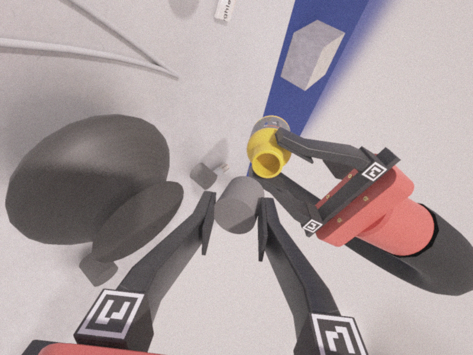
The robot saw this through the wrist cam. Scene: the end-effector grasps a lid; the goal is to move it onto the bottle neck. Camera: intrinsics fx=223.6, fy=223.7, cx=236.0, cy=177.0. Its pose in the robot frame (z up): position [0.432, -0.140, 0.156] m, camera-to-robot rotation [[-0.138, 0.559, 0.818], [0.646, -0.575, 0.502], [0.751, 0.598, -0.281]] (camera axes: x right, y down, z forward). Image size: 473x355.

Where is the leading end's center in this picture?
(245, 192)
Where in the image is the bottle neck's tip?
(267, 164)
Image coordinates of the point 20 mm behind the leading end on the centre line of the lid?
(238, 207)
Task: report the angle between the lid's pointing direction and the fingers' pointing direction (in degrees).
13.8
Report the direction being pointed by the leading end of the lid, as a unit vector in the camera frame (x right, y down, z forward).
[0.30, -0.47, 0.83]
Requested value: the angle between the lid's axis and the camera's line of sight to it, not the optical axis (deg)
36.0
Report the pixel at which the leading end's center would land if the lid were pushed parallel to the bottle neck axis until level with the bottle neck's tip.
(249, 175)
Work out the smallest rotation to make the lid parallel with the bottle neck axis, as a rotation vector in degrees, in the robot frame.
[-7, 2, -2]
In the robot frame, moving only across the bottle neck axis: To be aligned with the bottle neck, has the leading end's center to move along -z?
no
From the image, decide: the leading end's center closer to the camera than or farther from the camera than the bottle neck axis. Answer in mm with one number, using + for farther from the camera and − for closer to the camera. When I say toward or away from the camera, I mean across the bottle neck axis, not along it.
13.4
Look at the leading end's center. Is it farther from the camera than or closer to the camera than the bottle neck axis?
farther
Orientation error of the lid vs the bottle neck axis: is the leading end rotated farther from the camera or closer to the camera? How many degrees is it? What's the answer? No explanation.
0.1° farther
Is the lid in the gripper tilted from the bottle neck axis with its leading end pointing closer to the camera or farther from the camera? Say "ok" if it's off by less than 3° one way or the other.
ok
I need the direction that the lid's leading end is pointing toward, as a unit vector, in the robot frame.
[0.38, 0.88, -0.29]
